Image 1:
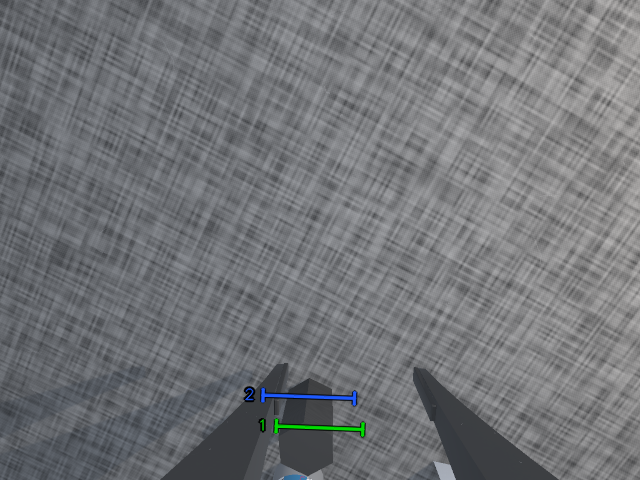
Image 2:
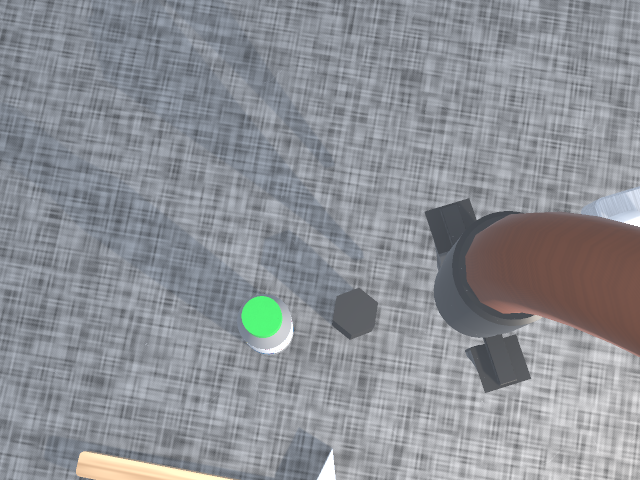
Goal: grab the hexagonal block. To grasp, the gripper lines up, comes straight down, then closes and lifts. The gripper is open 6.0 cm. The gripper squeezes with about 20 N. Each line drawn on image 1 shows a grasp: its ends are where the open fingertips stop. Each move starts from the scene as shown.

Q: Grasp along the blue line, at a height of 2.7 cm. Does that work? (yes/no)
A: no

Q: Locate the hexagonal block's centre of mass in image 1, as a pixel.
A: (308, 422)

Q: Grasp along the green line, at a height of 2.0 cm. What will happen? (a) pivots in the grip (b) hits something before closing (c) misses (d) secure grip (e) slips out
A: d
